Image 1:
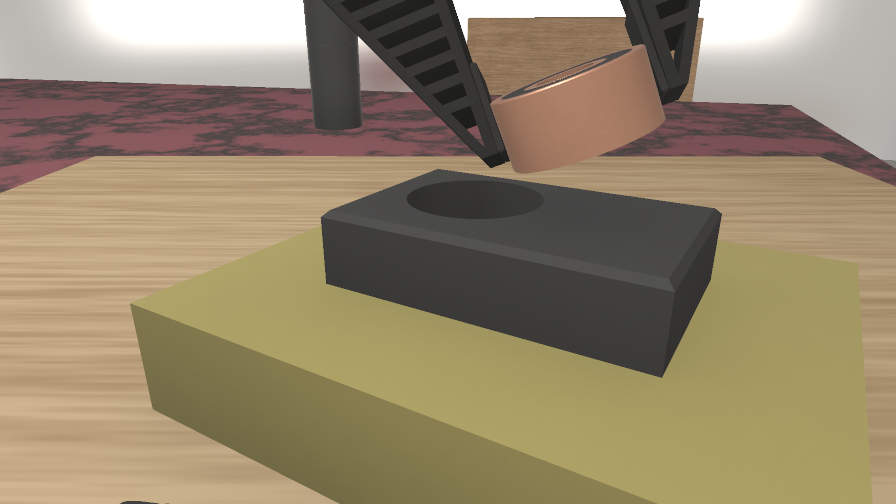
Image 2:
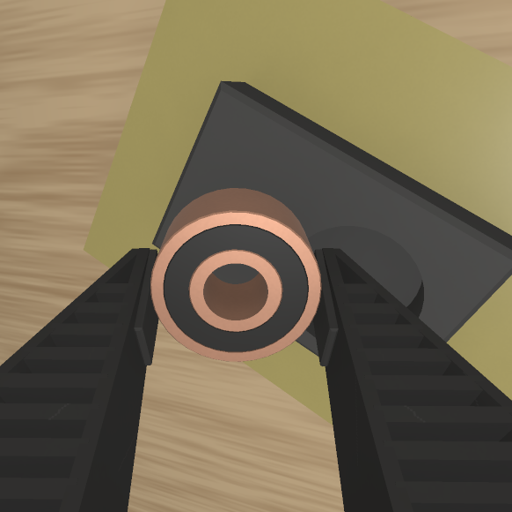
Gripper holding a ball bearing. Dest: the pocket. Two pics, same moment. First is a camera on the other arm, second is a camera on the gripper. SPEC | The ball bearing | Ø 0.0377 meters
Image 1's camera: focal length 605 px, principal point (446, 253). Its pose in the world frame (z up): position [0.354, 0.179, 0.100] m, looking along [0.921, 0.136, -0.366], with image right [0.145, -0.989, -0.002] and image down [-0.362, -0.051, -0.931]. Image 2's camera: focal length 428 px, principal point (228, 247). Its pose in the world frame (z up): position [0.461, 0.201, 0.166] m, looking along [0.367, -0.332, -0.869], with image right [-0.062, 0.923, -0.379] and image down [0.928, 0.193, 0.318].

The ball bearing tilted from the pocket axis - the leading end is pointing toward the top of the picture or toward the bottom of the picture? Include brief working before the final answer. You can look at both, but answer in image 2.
Leading end at (235, 259)
10 mm back along its center line: (235, 277)
If it were straight, that would be at (220, 274)
The difference has a component of 2.1 px toward the bottom of the picture
At about 3.88 px/mm, that's 2.1 / 3.88 = 0.5 mm
Its tail end leans asin(0.5 / 10) = 3° that way, so its leading end points toward the top of the picture
So: Up

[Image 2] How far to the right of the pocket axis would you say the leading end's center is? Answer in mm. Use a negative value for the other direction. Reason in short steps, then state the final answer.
Leading end at (235, 259), pocket at (349, 291)
Gap along the axis ≈ 17.9 mm
Pushed straight in, it lands at (257, 238)
Its miss has a component of 95.4 px left
Scale that way ≈ 3.47 px/mm
Offset = 95.4 / 3.47 = 27.5 mm
So: -27.5

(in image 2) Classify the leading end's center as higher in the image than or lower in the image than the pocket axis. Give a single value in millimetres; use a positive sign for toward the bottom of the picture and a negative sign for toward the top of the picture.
-12.0
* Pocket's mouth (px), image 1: (475, 197)
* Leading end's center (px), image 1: (586, 143)
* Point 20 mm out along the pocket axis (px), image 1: (476, 125)
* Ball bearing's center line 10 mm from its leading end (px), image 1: (573, 104)
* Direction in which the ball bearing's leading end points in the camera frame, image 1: [0.36, 0.89, 0.26]
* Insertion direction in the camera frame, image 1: [0.00, 0.93, 0.37]
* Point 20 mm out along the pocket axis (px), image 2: (338, 325)
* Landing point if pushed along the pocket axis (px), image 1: (580, 212)
